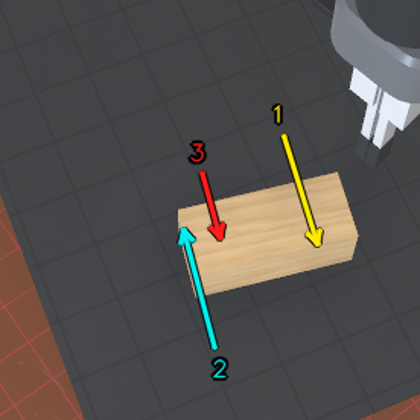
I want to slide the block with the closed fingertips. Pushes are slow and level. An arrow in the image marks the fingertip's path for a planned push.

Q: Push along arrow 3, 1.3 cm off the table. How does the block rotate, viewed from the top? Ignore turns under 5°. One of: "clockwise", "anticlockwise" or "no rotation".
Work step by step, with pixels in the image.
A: The push goes from (202, 173) to (220, 237).
In the image, it goes mostly down.
The center of mass is at (266, 235). Projected to the push's height, it's at (265, 239).
The push's line passes left of the center of mass.
Pushing down, left of the center of mass, turns it counterclockwise.
Answer: anticlockwise
